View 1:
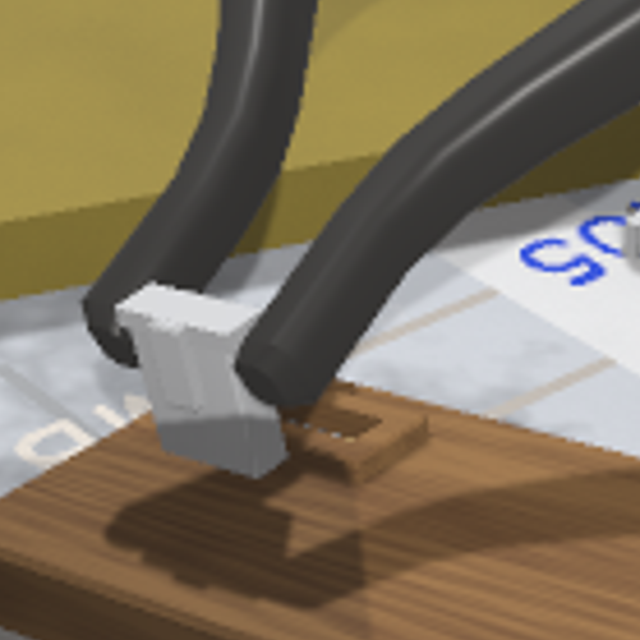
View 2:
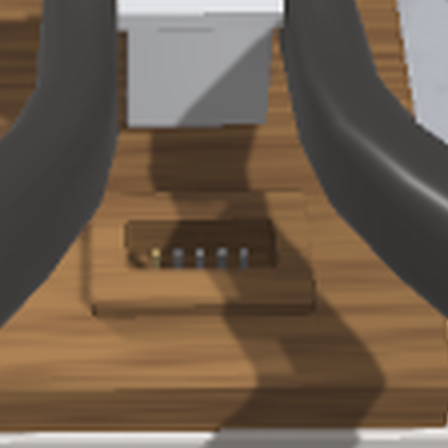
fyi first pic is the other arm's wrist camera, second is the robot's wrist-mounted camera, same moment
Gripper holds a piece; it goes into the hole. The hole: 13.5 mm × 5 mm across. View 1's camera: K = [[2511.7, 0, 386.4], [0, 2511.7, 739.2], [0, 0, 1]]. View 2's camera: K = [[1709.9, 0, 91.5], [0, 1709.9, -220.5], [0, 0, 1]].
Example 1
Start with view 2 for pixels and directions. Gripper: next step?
Swing the piece's back end 5.1° toward the viewer, pivoting on its leading end. Move the piece 1.0 mm to the right and 13.1 mm toward the viewer. Then guide it straight in.
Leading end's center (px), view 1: (225, 455)
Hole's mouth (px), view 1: (318, 416)
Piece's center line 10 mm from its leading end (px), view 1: (201, 364)
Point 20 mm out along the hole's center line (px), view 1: (290, 227)
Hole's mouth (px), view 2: (200, 244)
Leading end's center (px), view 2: (195, 108)
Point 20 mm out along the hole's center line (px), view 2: (206, 116)
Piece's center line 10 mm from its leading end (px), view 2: (197, 36)
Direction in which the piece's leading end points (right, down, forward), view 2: [0.02, 0.77, 0.64]
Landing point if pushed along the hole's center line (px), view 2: (194, 118)
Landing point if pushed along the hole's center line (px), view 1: (227, 471)
